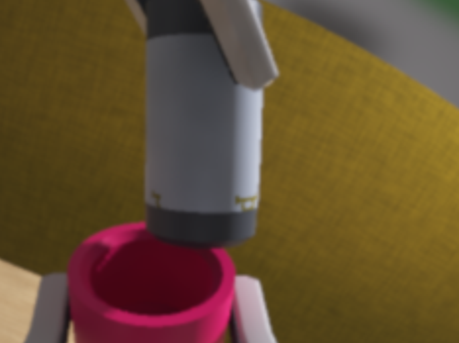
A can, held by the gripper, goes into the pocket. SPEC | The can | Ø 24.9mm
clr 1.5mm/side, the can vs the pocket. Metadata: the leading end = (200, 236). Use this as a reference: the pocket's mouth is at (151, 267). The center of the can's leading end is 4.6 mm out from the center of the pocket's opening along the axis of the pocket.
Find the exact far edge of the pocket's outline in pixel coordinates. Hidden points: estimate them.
(156, 233)
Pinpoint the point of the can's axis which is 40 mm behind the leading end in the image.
(204, 57)
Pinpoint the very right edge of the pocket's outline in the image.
(214, 272)
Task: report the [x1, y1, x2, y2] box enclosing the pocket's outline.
[88, 233, 214, 309]
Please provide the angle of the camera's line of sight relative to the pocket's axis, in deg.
53 degrees
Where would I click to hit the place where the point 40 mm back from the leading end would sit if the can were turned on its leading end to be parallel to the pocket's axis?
(215, 61)
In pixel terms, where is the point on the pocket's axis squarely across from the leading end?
(152, 250)
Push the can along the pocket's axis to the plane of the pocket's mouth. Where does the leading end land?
(198, 253)
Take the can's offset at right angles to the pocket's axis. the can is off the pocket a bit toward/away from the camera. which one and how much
away, 6.8 mm
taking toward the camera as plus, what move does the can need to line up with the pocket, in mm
+6.8 mm
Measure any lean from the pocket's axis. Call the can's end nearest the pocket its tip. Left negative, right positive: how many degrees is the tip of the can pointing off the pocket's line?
2°
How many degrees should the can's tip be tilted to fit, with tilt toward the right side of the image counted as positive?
-2°
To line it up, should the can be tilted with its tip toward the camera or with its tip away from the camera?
Tilt it 19° with its tip away from the camera.
